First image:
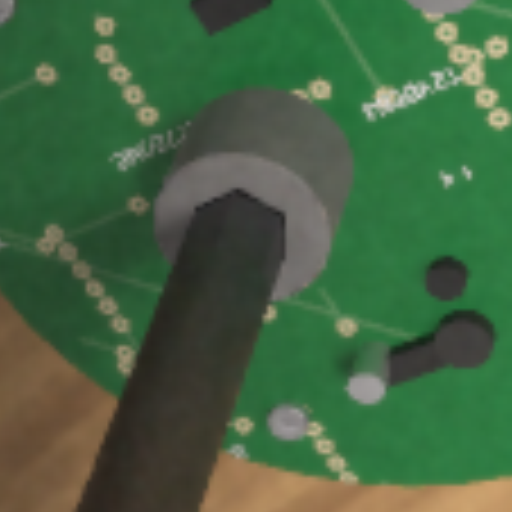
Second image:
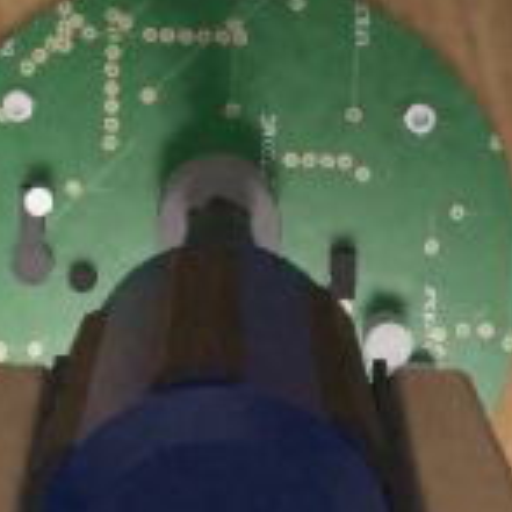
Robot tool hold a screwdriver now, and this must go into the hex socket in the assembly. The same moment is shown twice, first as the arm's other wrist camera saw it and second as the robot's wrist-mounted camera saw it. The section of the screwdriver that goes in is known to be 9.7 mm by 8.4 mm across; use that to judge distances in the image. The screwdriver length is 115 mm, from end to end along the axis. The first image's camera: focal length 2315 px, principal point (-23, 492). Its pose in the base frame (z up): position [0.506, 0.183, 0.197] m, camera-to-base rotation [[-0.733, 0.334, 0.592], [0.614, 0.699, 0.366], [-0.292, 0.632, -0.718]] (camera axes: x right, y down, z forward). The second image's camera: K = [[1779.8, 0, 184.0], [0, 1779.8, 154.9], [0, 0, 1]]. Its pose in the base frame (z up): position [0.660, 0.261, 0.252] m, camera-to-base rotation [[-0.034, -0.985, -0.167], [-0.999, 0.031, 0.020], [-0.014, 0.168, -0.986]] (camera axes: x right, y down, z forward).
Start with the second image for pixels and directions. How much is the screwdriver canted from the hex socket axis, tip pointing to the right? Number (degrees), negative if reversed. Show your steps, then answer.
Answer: Tip at (219, 232)
50 mm back along its center line: (218, 333)
If it were straight, that would be at (222, 330)
The difference has a component of 3.8 px to the left
At about 9.31 px/mm, that's 3.8 / 9.31 = 0.4 mm
Its back end leans asin(0.4 / 50) = 0° that way
Answer: 0
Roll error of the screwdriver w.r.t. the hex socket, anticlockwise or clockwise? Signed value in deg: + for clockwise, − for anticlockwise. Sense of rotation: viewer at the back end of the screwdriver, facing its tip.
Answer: -1
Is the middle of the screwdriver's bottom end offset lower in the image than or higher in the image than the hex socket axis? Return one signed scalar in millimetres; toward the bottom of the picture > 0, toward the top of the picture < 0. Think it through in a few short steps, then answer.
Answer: Tip at (219, 232), hex socket at (218, 231)
Gap along the axis ≈ 0.2 mm
Pushed straight in, it lands at (219, 232)
Its miss has a component of 0.8 px toward the bottom of the picture
Scale that way ≈ 7.24 px/mm
Offset = 0.8 / 7.24 = 0.1 mm
Answer: 0.1
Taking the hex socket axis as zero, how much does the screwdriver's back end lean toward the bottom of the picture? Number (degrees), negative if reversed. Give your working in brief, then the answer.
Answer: Tip at (219, 232)
50 mm back along its center line: (218, 333)
If it were straight, that would be at (222, 330)
The difference has a component of 2.3 px toward the bottom of the picture
At about 9.02 px/mm, that's 2.3 / 9.02 = 0.3 mm
Its back end leans asin(0.3 / 50) = 0° that way
Answer: 0
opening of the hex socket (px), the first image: (240, 232)
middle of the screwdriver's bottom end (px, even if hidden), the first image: (240, 232)
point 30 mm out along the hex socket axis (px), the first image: (166, 423)
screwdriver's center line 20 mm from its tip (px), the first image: (194, 356)
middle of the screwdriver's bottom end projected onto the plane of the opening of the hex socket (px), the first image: (240, 231)
